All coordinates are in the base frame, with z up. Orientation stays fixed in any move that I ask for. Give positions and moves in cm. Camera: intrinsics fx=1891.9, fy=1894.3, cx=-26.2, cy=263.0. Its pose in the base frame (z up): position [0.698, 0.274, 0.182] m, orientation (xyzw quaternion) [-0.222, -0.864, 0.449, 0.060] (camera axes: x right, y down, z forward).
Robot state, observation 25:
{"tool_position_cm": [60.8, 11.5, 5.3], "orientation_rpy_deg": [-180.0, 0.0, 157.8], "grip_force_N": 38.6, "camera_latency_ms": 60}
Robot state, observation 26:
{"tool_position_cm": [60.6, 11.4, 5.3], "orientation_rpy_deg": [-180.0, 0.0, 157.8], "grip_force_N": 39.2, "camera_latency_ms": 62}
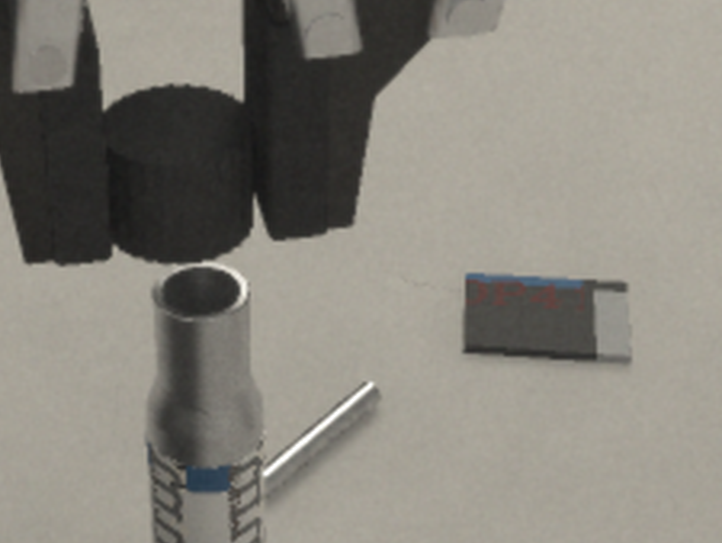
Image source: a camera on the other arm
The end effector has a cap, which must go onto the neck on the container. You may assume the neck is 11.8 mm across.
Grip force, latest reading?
39.2 N
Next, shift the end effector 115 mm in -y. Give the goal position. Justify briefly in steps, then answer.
Now at [60.6, 11.4, 5.3]
Move by [0.0, -11.5, 0.0]
x: 60.6 + 0.0 = 60.6
y: 11.4 - 11.5 = -0.1
z: 5.3 + 0.0 = 5.3
Answer: [60.6, -0.1, 5.3]
